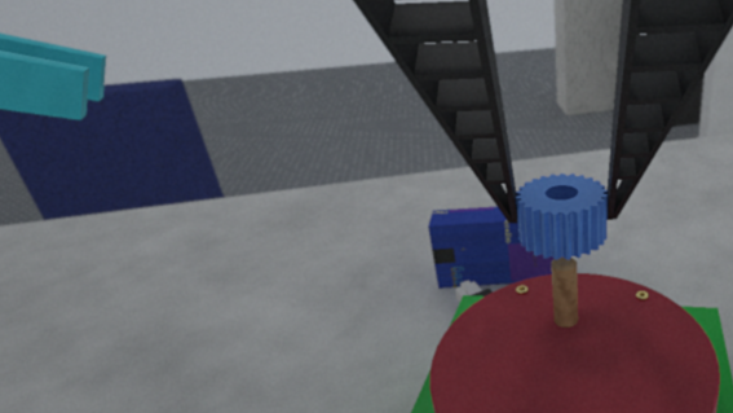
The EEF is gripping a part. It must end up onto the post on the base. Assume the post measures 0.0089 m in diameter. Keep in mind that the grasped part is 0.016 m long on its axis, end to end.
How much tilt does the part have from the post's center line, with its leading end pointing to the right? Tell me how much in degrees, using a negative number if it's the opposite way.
0
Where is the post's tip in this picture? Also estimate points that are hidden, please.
(564, 260)
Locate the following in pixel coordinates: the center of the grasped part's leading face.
(563, 235)
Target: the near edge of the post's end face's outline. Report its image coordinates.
(564, 265)
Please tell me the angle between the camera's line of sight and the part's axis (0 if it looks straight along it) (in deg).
59 deg
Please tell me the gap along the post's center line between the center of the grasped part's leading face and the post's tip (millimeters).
10.1 mm
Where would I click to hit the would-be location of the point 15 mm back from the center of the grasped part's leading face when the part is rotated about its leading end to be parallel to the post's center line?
(561, 195)
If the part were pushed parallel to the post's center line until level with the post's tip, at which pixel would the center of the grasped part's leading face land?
(564, 260)
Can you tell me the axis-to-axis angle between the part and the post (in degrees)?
0 deg
